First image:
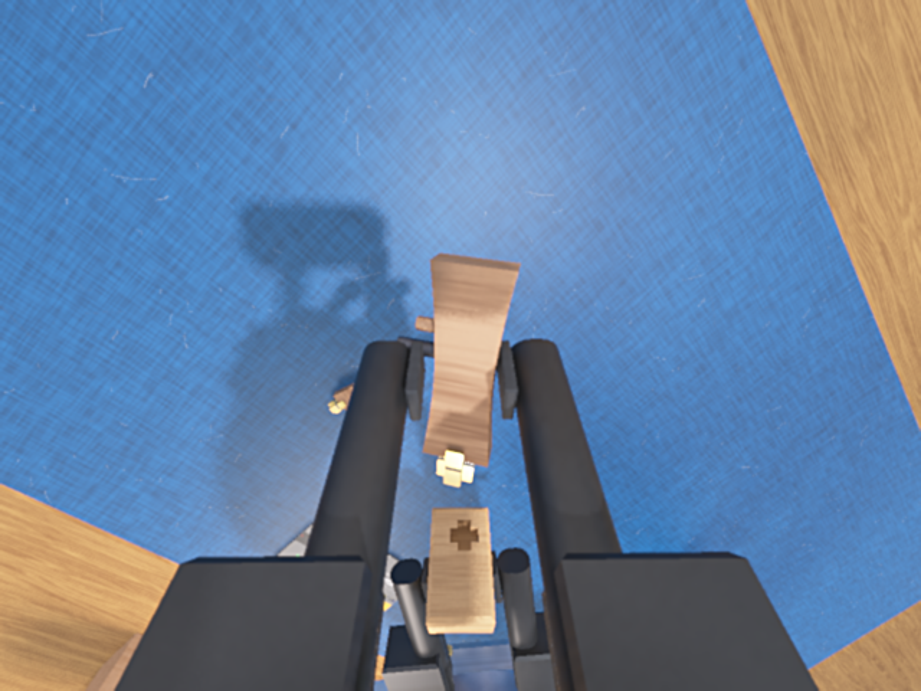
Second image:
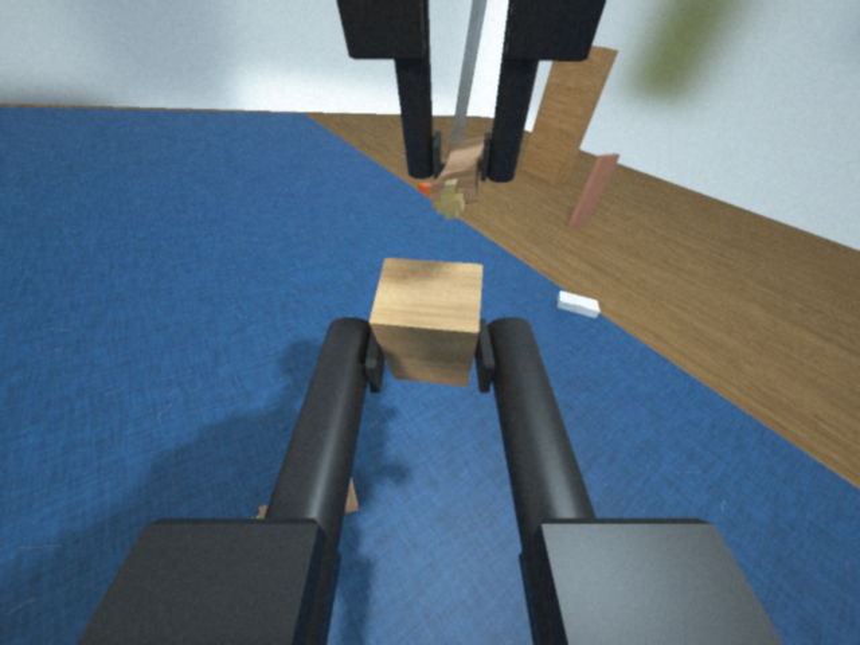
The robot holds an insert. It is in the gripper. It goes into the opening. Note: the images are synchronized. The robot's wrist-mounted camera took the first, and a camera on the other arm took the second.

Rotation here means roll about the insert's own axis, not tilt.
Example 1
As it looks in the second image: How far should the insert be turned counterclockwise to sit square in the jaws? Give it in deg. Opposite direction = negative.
-13
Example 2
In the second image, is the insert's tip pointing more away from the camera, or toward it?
toward
